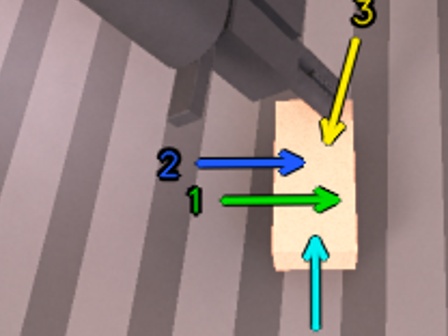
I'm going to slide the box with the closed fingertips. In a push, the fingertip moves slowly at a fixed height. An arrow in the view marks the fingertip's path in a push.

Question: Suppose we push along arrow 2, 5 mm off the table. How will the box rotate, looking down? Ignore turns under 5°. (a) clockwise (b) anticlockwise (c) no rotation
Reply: a
